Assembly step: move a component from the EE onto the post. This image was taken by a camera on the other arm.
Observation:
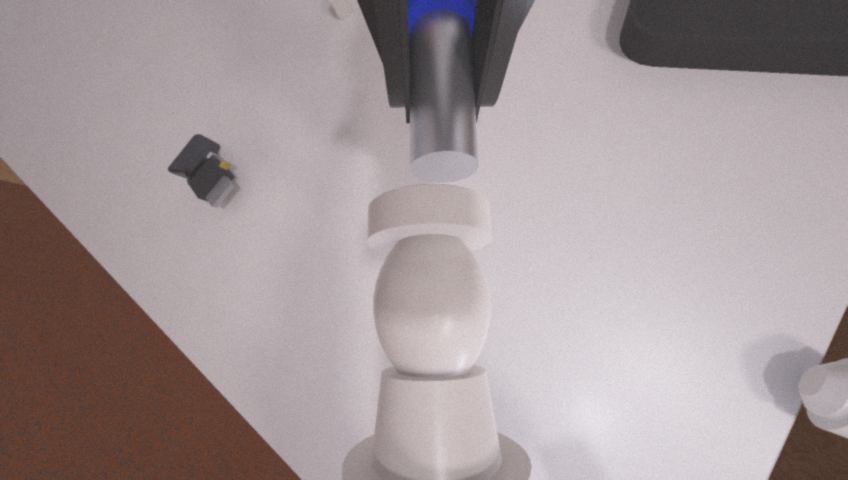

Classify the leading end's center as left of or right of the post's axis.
Left
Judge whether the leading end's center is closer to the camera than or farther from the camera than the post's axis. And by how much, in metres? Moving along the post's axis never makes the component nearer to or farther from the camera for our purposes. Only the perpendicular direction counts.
0.0044 m closer
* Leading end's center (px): [428, 210]
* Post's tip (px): [444, 168]
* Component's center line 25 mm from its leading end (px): [431, 315]
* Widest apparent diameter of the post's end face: 68 px
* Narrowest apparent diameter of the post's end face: 31 px
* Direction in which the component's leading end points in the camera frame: [-0.02, -0.97, 0.25]
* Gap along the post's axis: 0.0131 m
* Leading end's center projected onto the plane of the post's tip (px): [427, 161]
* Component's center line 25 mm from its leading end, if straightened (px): [430, 314]
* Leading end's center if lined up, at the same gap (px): [445, 215]
